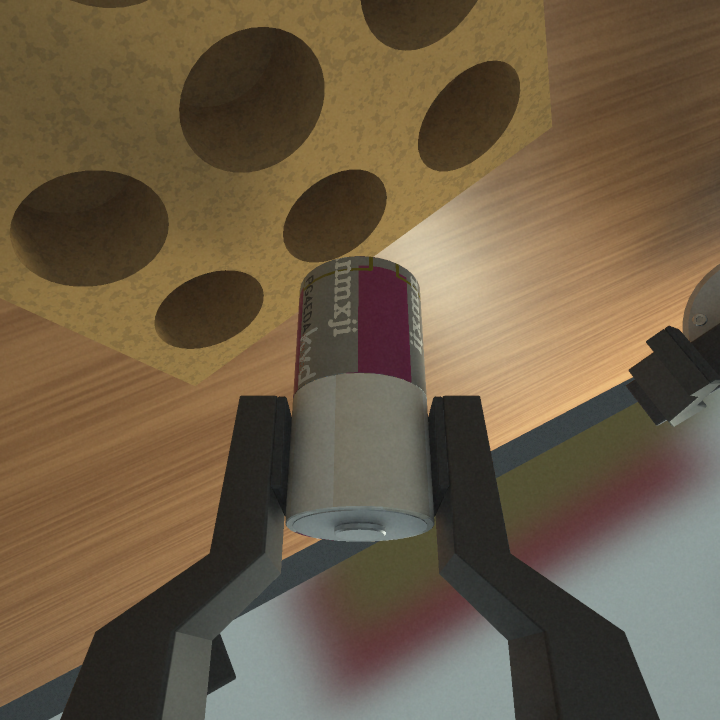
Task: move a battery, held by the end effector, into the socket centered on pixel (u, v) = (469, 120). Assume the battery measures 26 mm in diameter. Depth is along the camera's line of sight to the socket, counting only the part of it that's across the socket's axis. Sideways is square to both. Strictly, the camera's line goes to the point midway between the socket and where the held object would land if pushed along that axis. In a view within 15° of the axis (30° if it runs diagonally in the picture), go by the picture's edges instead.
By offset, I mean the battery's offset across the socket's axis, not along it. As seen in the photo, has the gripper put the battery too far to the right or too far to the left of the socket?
It has put it too far to the left.

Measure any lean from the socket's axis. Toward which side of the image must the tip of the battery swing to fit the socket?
Left

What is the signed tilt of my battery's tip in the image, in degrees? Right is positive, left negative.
25°
